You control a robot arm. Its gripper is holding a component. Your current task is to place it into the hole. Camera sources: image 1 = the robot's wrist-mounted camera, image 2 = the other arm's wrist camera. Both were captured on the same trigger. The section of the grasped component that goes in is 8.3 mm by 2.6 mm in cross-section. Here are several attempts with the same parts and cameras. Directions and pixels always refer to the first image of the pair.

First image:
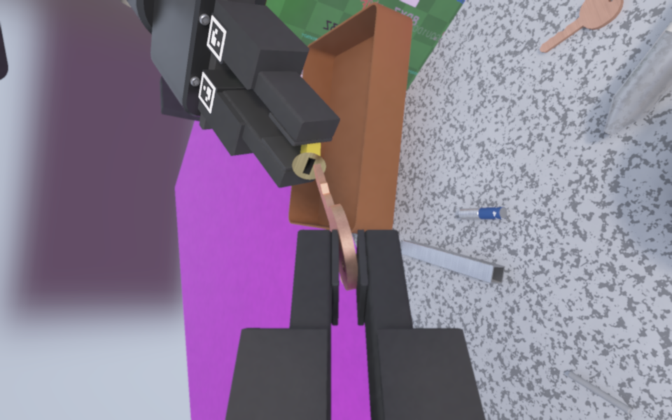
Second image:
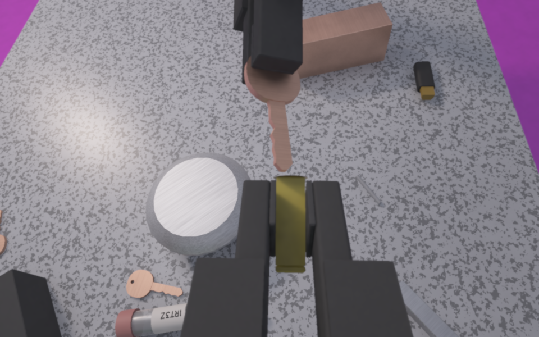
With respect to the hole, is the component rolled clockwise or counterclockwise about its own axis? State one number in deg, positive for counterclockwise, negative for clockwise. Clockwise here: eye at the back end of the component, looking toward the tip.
23.9

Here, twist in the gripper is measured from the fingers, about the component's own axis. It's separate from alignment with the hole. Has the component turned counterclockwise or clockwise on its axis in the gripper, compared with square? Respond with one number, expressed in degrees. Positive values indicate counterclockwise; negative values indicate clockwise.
4.3

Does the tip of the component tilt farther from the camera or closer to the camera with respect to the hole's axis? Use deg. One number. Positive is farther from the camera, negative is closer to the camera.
3.4

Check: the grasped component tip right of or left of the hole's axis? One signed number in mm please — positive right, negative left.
3.3

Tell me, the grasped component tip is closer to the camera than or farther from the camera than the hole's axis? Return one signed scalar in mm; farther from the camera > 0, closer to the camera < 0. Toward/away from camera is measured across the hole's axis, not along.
-2.1

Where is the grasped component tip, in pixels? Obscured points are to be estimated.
[316, 167]

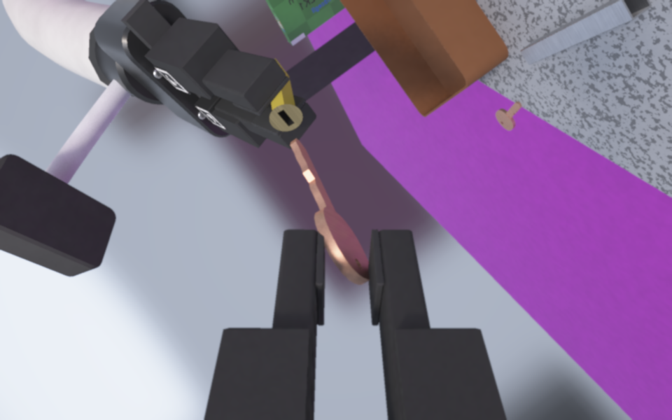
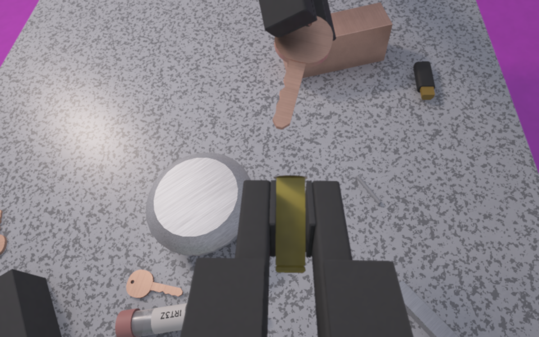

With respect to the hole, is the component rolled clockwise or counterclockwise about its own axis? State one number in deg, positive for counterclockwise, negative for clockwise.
2.2

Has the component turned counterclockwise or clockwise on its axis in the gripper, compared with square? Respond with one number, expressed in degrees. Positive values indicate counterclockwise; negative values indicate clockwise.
27.8

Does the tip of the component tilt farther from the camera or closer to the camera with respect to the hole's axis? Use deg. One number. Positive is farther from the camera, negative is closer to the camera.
-10.0

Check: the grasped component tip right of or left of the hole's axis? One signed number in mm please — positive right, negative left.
1.9

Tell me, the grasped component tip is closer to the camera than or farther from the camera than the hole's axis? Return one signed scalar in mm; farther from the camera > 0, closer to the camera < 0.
-6.2

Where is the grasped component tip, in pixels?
[295, 141]
